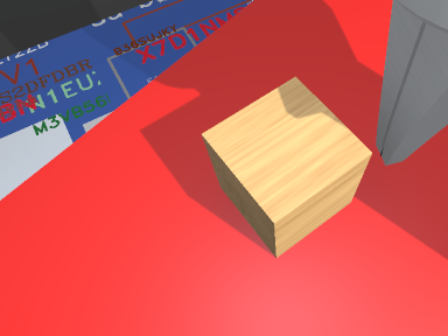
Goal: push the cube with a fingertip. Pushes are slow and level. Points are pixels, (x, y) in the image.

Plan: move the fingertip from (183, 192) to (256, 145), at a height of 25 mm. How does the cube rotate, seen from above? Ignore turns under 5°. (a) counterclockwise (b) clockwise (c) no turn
b
